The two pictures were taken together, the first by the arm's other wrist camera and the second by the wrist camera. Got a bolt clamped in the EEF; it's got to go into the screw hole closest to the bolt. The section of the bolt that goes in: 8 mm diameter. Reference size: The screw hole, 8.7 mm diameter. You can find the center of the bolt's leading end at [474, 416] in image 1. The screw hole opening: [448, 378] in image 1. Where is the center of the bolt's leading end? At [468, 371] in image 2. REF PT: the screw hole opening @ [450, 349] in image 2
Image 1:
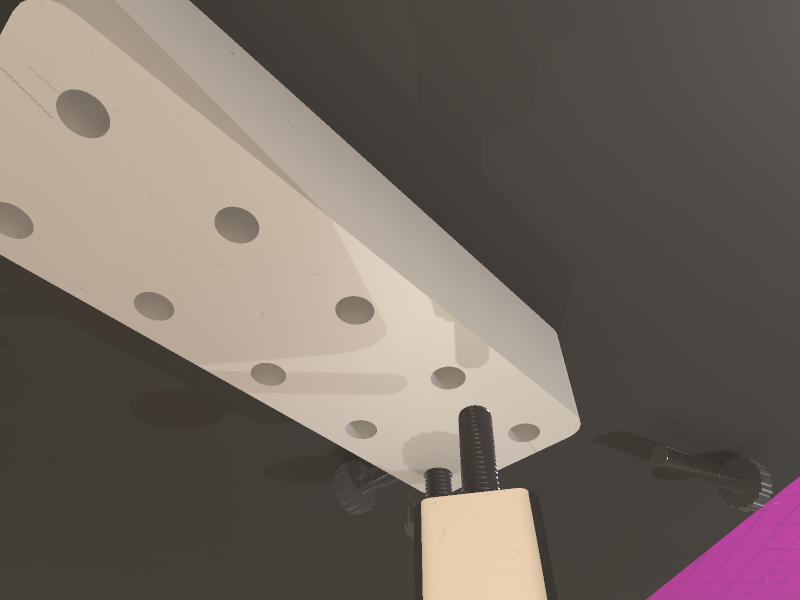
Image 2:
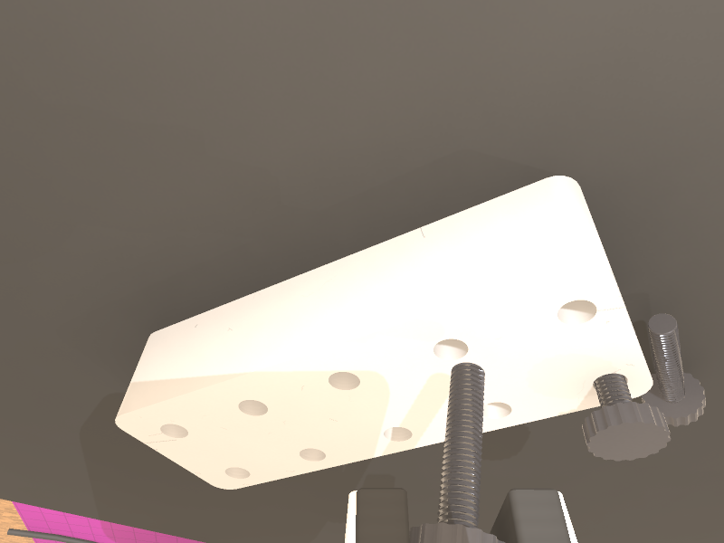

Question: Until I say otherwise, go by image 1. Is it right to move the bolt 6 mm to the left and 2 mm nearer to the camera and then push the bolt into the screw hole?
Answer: Not yet. Swing the bolt's tail end 8° further from the camera, pivoting on its tip. Then make that move, and slide it straight in.
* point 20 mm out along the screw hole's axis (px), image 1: [452, 447]
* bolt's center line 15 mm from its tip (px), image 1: [478, 467]
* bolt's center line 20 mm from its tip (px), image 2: [462, 450]
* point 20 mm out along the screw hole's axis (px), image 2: [455, 420]
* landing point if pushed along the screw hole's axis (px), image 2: [464, 337]
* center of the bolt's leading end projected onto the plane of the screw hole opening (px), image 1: [471, 382]
